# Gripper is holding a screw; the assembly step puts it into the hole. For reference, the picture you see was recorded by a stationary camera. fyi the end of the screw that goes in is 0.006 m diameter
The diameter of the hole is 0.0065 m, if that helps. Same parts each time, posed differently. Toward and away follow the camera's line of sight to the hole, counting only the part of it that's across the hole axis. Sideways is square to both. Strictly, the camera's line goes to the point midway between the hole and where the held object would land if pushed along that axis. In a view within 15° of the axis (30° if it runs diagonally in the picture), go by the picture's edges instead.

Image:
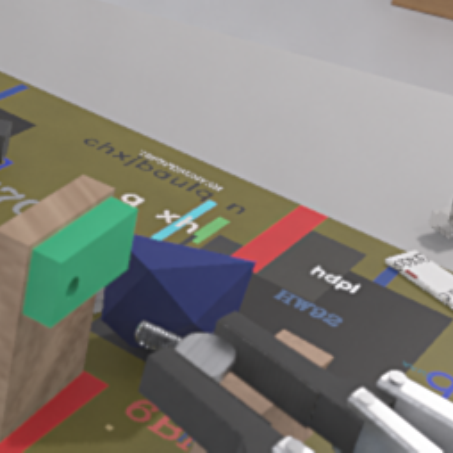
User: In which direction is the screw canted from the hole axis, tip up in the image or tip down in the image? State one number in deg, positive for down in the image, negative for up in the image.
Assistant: 1.6
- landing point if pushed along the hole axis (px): (69, 296)
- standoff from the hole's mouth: 23 mm

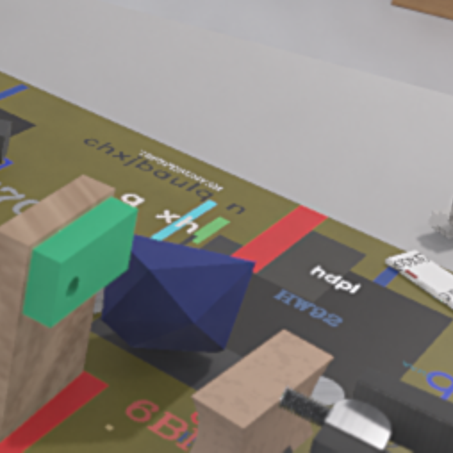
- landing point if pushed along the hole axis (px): (56, 285)
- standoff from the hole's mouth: 67 mm

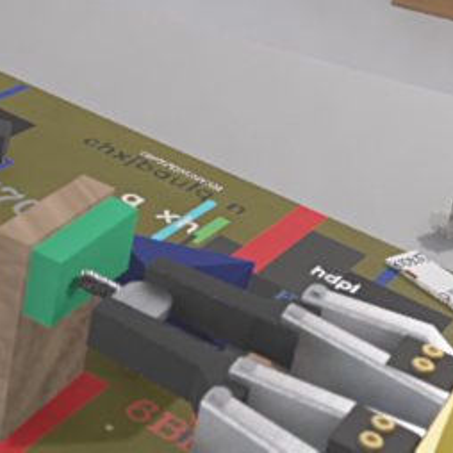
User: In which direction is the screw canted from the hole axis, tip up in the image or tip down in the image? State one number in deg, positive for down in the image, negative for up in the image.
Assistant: -0.2
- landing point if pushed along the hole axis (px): (82, 278)
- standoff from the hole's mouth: 0 mm

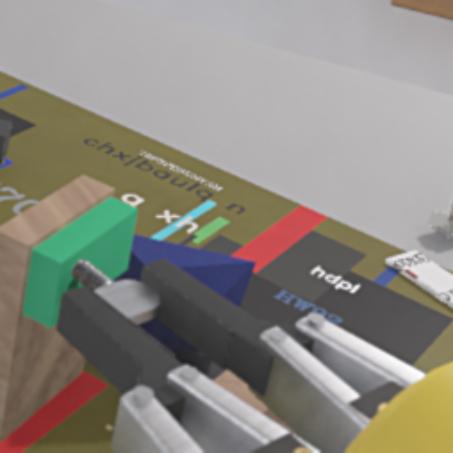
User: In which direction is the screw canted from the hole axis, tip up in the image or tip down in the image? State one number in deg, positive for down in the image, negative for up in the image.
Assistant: -10.2
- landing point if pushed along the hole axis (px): (76, 267)
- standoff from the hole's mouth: 1 mm

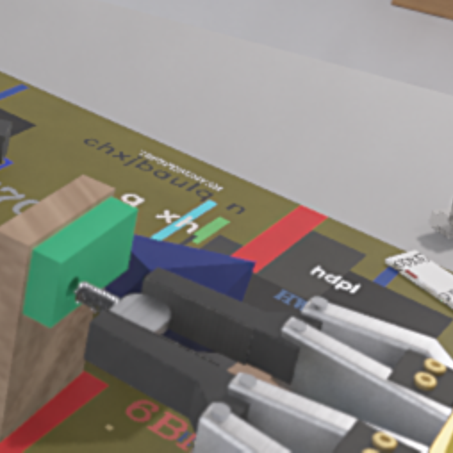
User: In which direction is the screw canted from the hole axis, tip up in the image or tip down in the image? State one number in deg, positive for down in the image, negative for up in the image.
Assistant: 0.0
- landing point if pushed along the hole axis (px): (72, 287)
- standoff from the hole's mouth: 2 mm

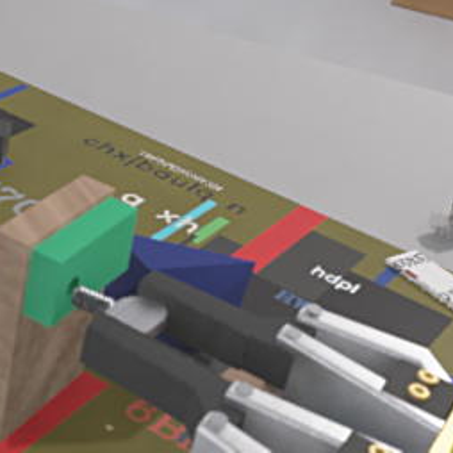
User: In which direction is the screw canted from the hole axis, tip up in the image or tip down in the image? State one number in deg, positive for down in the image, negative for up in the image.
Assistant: 2.9
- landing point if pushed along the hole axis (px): (72, 294)
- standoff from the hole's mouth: 2 mm

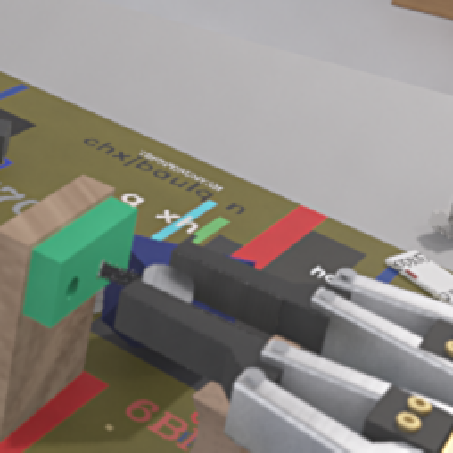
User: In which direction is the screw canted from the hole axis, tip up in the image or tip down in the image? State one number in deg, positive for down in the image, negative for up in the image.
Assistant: 6.6
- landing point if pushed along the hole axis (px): (76, 258)
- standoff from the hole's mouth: 7 mm

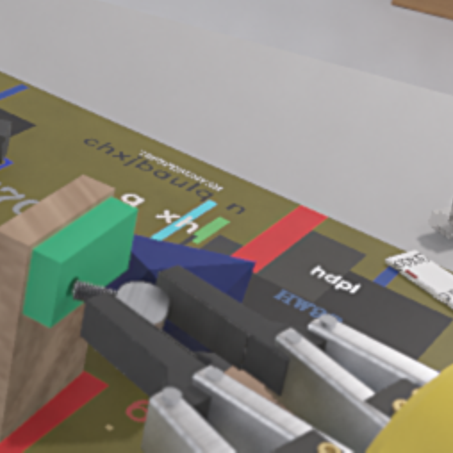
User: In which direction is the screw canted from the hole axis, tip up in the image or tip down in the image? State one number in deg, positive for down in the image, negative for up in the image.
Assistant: 10.1
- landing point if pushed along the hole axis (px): (72, 288)
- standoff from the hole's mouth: 1 mm
